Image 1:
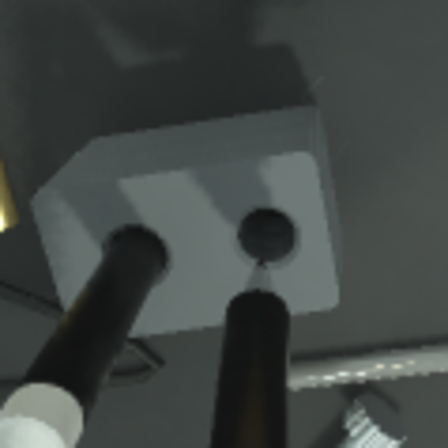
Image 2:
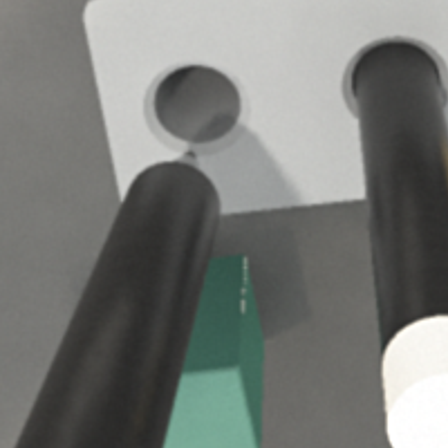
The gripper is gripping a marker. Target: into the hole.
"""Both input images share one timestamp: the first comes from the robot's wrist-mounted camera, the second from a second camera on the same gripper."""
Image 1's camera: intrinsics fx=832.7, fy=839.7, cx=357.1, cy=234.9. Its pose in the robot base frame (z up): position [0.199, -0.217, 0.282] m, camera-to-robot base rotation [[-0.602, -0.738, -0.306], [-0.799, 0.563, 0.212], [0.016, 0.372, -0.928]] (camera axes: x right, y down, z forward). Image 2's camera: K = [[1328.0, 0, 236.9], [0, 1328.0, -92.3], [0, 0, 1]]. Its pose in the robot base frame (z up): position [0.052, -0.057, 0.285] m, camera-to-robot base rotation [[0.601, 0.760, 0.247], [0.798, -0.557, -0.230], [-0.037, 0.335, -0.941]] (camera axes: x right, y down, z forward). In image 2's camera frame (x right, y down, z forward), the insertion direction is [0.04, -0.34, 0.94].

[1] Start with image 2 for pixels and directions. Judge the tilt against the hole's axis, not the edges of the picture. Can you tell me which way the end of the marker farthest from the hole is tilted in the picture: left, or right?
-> Left
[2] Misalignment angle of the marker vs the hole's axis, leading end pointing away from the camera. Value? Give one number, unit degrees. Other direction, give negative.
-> 9.4
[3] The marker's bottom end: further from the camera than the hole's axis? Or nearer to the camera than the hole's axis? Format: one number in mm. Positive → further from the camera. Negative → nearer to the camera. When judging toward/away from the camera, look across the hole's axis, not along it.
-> 0
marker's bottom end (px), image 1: (260, 261)
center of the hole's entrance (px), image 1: (266, 237)
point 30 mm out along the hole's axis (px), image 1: (256, 281)
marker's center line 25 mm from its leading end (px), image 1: (257, 317)
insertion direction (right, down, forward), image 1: [-0.02, -0.37, 0.93]
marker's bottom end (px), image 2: (190, 155)
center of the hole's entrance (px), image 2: (196, 109)
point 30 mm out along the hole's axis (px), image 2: (185, 192)
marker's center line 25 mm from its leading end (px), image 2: (172, 209)
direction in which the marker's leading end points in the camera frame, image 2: [0.08, -0.17, 0.98]
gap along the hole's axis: 17 mm
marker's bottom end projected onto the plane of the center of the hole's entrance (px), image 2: (196, 109)
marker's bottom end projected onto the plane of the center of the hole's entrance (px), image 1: (266, 237)
